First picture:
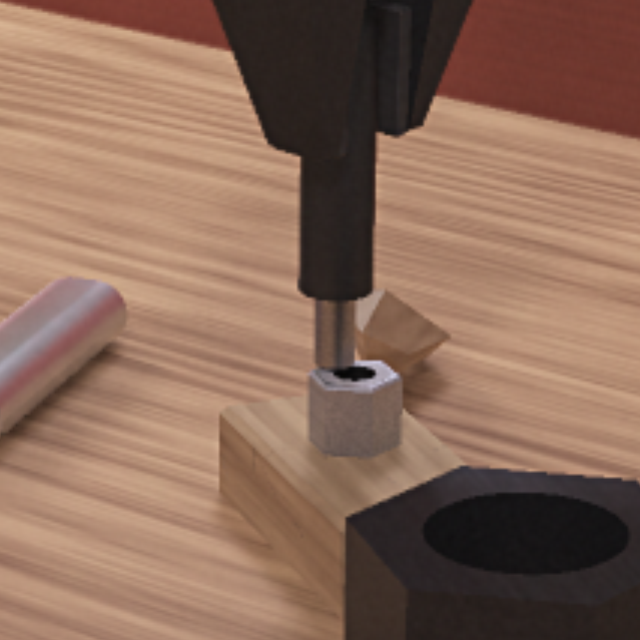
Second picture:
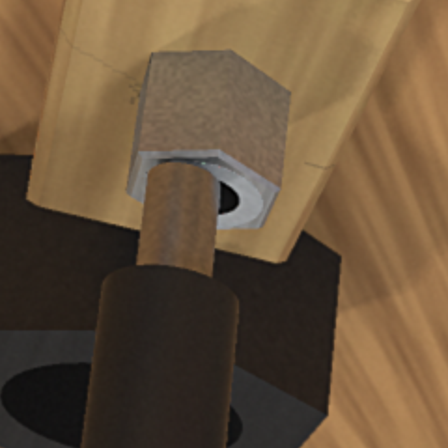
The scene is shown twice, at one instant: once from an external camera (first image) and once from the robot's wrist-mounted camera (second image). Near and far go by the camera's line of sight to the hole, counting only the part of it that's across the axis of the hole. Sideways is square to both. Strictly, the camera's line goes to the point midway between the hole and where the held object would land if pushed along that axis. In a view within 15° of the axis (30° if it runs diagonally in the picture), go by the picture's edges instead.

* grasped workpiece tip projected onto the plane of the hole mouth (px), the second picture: [185, 171]
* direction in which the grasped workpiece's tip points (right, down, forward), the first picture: [-0.02, 0.91, 0.41]
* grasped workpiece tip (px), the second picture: [185, 173]
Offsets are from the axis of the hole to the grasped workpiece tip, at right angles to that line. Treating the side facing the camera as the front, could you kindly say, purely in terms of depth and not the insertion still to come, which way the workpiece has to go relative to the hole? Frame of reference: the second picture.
Toward the back
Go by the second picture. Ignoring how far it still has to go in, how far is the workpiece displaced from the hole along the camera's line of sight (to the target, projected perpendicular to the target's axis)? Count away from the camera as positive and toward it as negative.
-3 mm
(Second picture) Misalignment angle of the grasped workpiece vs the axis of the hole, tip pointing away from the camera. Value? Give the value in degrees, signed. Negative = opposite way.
0
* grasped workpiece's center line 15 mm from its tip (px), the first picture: [336, 260]
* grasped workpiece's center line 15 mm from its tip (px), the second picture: [166, 344]
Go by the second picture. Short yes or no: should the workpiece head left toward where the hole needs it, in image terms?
No
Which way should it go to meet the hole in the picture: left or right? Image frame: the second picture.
Right
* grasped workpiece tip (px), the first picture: [334, 367]
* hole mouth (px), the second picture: [202, 195]
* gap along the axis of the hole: 0 mm
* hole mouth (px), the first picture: [354, 373]
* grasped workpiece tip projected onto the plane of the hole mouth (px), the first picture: [334, 368]
